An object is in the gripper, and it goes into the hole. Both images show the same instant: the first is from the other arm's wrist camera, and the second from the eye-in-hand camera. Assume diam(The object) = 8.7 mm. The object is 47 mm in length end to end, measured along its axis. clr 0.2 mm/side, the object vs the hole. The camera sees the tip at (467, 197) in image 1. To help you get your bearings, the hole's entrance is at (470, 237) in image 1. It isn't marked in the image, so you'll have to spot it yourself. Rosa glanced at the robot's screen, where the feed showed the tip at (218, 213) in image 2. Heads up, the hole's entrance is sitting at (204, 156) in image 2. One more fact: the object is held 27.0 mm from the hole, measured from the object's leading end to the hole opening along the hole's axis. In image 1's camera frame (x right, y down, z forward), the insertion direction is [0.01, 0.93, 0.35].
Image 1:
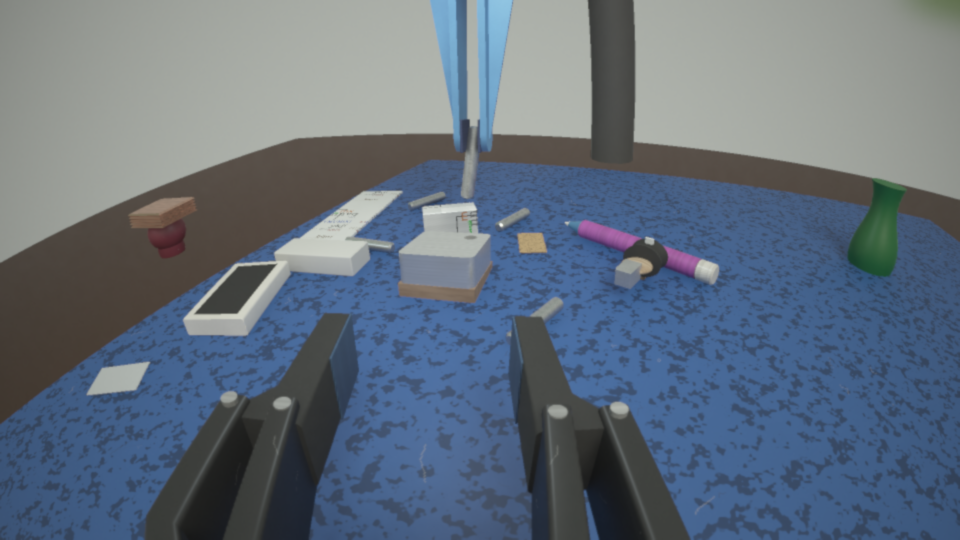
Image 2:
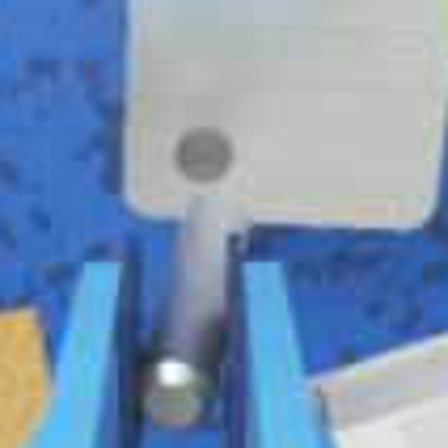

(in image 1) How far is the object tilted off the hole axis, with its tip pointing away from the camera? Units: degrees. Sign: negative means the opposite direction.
-4
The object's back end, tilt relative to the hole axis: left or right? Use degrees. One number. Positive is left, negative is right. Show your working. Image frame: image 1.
Tip at (467, 197)
30 mm back along its center line: (472, 152)
If it were straight, that would be at (466, 152)
The difference has a component of 6.5 px right
At about 1.56 px/mm, that's 6.5 / 1.56 = 4.2 mm
Its back end leans asin(4.2 / 30) = 8° that way, so its tip points left
=> -8
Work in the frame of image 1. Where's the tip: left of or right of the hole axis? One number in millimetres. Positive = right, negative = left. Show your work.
Tip at (467, 197), hole at (470, 237)
Gap along the axis ≈ 27.0 mm
Pushed straight in, it lands at (468, 237)
Its miss has a component of 2.6 px left
Scale that way ≈ 1.5 px/mm
Offset = 2.6 / 1.5 = 1.7 mm
=> -1.7
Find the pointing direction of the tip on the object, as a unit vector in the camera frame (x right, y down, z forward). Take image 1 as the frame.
[-0.12, 0.95, 0.28]
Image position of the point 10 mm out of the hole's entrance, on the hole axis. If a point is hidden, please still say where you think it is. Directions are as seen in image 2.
(204, 176)
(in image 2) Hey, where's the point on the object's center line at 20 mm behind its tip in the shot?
(201, 284)
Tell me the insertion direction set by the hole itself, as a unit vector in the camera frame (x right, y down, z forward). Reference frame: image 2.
[-0.02, -0.41, 0.91]
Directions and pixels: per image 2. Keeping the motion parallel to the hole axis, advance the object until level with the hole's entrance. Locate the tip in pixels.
(215, 154)
